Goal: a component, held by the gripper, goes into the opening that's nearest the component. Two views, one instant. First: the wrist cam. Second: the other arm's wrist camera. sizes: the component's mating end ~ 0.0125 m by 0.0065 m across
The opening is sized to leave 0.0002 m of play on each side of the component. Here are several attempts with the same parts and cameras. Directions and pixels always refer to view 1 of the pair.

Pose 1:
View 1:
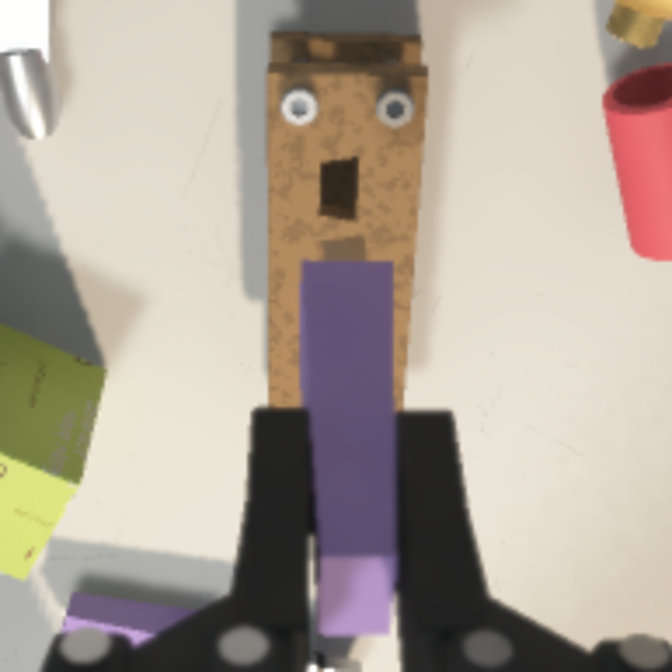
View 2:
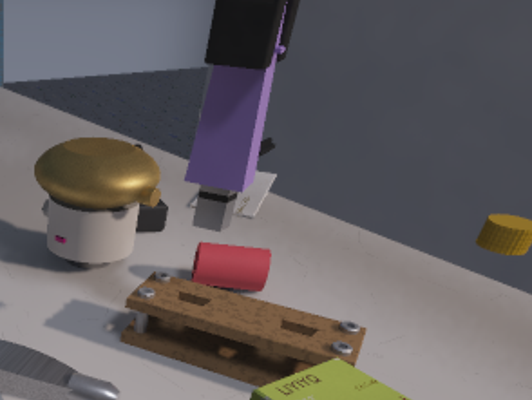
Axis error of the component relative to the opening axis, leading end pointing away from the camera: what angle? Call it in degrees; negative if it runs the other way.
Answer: 0
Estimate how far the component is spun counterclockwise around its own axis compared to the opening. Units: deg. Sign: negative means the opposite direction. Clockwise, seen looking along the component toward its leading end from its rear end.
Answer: 0
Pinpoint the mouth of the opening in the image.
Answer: (339, 189)
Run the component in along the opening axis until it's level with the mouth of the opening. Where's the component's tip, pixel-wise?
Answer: (339, 189)
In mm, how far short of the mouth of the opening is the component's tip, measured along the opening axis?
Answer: 28.2 mm

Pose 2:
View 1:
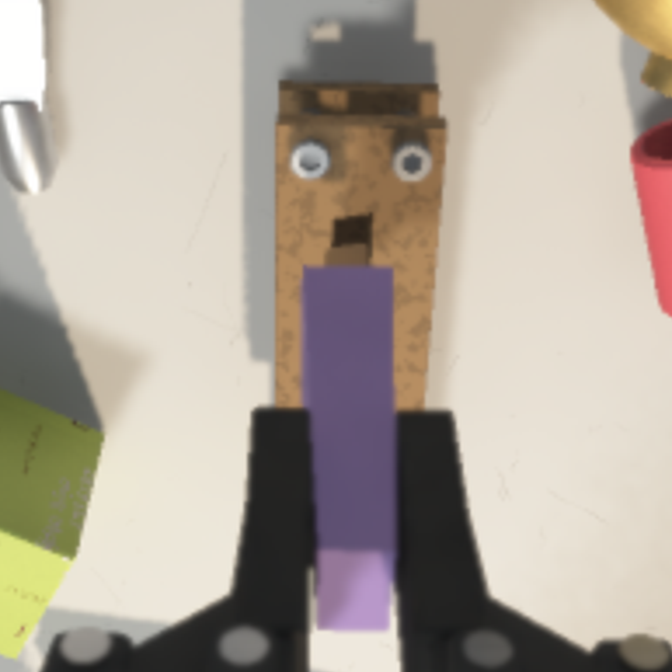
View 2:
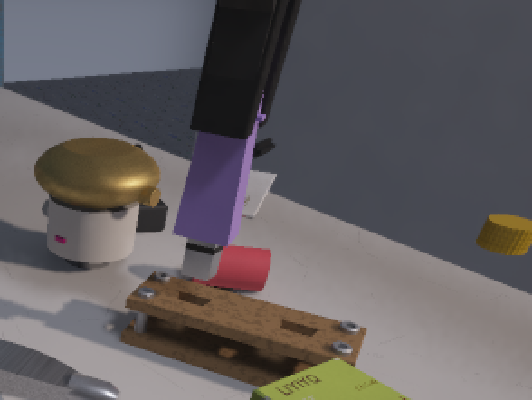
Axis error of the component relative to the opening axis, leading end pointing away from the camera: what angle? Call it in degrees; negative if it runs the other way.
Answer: 0
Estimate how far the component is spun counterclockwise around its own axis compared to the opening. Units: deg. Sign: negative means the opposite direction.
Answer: 0
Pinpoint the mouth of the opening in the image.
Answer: (351, 247)
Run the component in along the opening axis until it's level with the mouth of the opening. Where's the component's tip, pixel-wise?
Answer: (342, 246)
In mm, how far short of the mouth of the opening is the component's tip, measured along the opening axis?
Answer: 10.5 mm

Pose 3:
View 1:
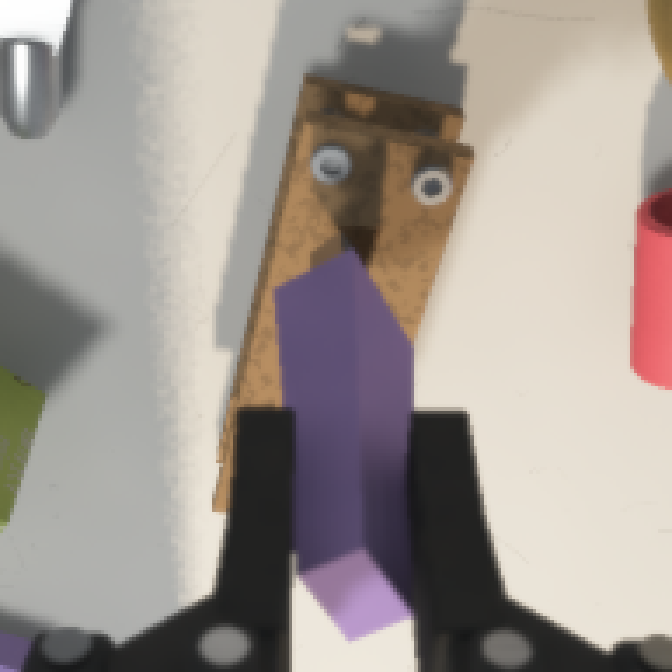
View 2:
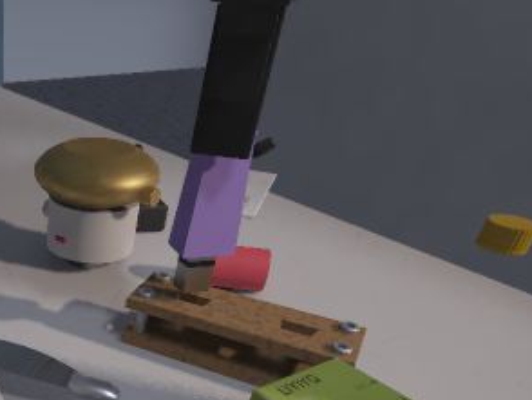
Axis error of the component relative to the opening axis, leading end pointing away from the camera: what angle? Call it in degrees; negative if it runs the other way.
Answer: 0
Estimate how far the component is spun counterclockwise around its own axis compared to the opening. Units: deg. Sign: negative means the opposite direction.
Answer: 43
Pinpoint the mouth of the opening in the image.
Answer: (351, 257)
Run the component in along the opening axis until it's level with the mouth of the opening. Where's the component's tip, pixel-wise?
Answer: (341, 252)
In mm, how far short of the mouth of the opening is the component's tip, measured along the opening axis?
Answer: 5.0 mm
